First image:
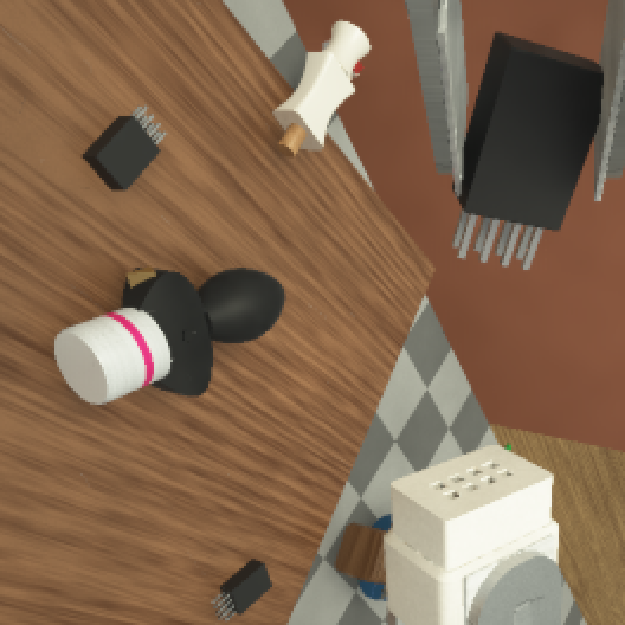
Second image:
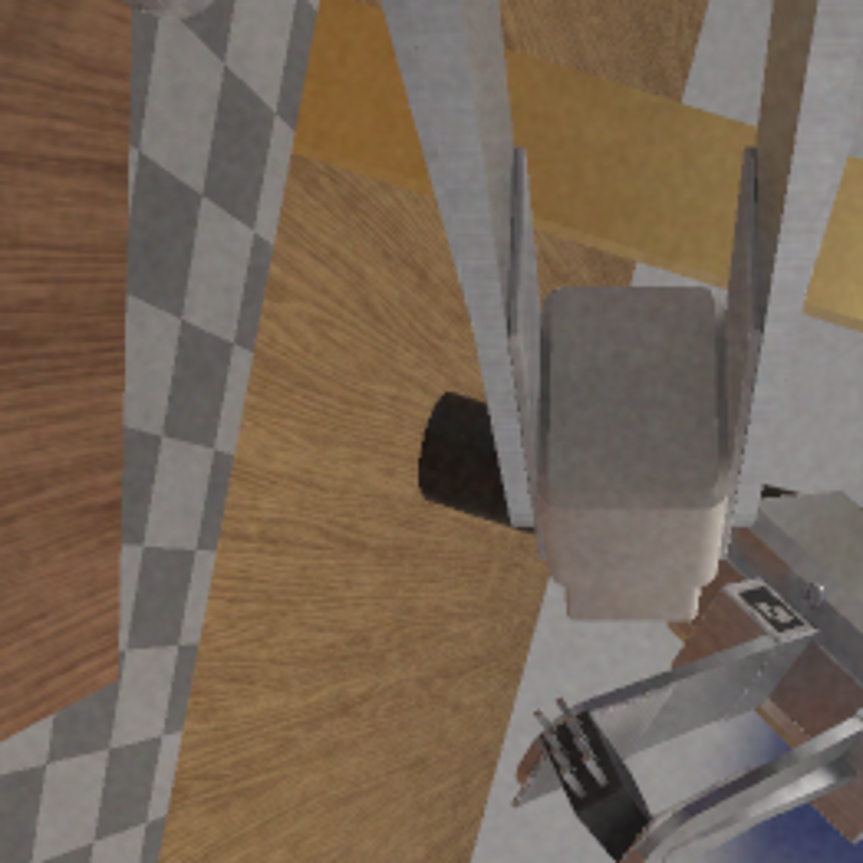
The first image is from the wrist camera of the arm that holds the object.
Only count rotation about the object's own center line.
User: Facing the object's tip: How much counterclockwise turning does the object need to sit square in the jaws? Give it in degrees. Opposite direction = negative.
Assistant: +18
